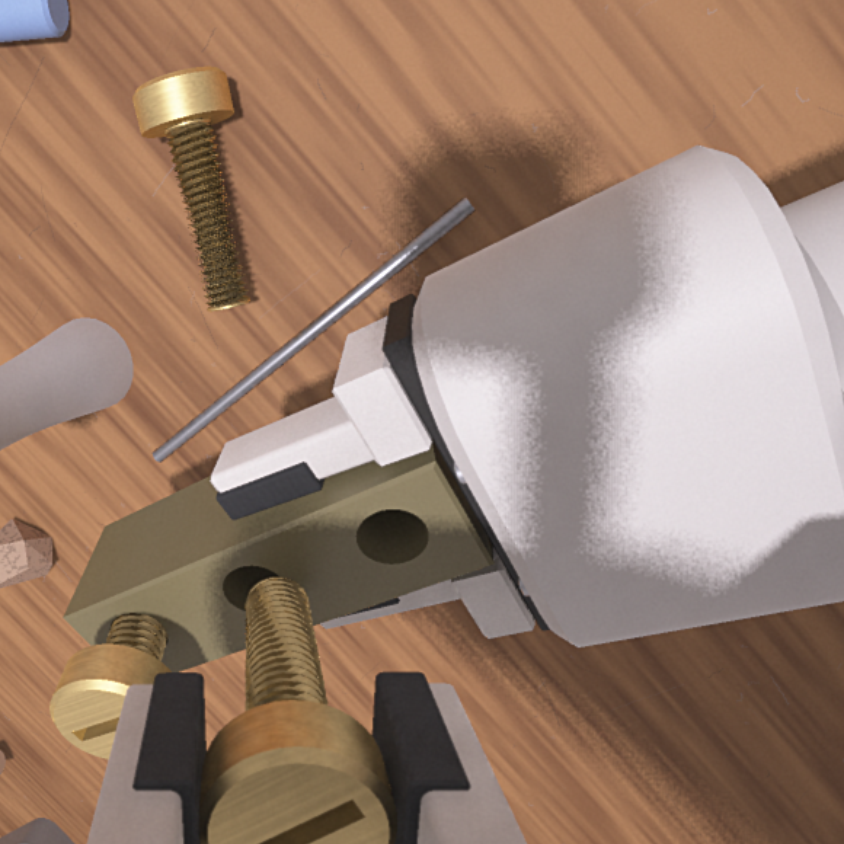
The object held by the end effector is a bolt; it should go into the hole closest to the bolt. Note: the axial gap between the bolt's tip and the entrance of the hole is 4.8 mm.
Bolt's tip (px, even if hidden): (277, 604)
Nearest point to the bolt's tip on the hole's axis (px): (252, 603)
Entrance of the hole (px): (254, 590)
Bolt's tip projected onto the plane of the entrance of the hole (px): (278, 590)
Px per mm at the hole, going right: 4.0
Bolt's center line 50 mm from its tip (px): (289, 743)
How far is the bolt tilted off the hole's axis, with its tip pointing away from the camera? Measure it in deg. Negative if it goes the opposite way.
16
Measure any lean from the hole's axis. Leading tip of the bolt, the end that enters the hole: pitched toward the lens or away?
Away
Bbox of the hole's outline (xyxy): [222, 565, 286, 613]
